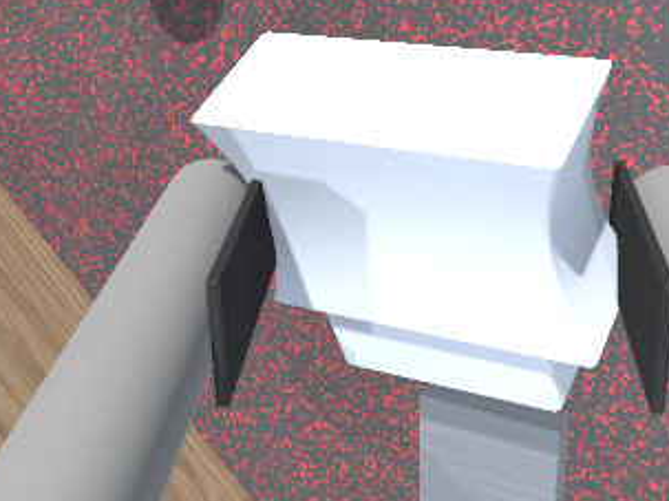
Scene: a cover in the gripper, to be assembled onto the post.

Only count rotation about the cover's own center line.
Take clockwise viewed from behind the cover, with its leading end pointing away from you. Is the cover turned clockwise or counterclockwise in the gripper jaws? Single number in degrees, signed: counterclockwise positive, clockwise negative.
-23

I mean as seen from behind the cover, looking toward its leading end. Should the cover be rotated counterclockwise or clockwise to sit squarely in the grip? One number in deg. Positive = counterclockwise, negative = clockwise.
23

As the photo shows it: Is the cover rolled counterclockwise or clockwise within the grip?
clockwise

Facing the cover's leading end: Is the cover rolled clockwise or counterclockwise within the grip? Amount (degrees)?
counterclockwise, 23°

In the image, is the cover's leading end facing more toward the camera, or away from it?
away
